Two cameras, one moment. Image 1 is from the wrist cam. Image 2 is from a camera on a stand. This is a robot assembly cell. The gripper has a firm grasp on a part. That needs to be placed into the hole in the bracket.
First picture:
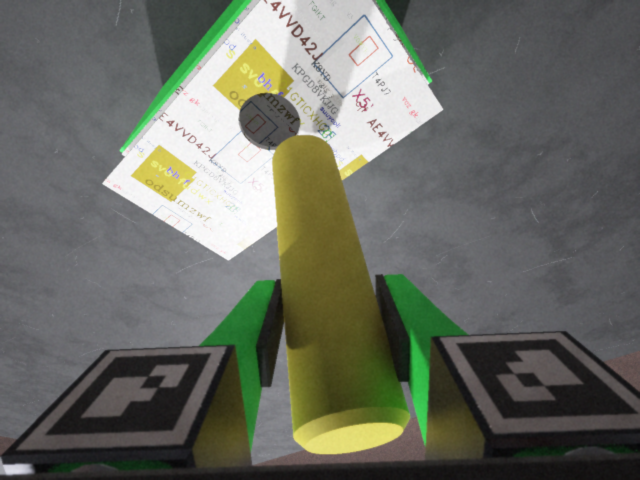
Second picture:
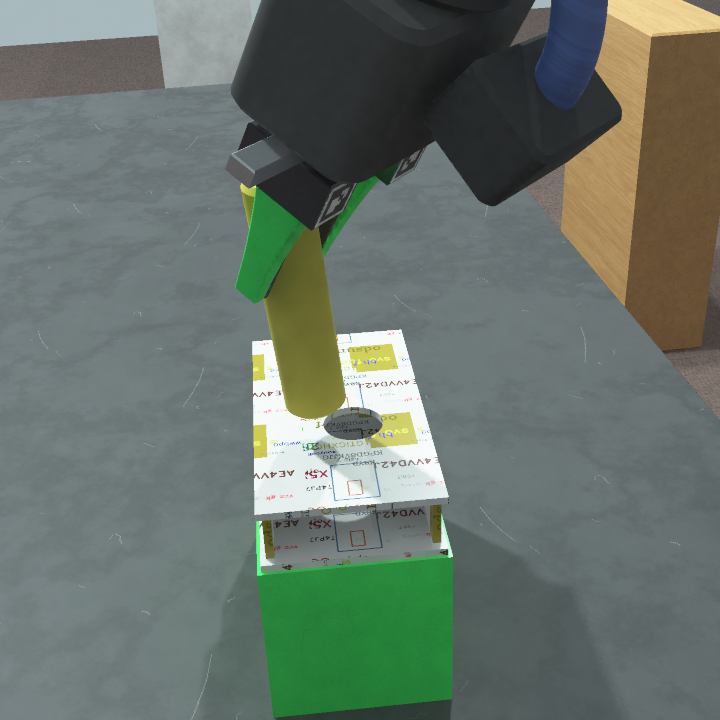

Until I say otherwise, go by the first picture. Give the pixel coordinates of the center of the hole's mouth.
(269, 123)

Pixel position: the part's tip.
(303, 159)

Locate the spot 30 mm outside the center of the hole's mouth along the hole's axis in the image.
(262, 170)

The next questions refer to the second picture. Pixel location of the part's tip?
(316, 403)

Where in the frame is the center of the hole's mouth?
(353, 423)

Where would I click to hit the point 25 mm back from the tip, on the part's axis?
(306, 348)

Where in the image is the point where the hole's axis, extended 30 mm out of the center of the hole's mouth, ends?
(349, 355)

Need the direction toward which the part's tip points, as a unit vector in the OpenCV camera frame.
[0.12, 0.82, 0.56]

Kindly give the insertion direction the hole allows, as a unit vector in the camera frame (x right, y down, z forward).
[0.04, 0.87, 0.49]

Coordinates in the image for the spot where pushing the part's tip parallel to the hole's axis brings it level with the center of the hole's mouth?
(318, 432)

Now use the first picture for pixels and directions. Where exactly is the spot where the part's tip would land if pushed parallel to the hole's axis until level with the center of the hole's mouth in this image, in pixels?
(303, 141)

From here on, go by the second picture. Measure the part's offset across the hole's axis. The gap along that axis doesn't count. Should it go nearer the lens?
No

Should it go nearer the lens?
No

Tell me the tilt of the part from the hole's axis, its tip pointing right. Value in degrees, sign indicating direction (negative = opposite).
5

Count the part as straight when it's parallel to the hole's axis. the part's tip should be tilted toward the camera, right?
yes
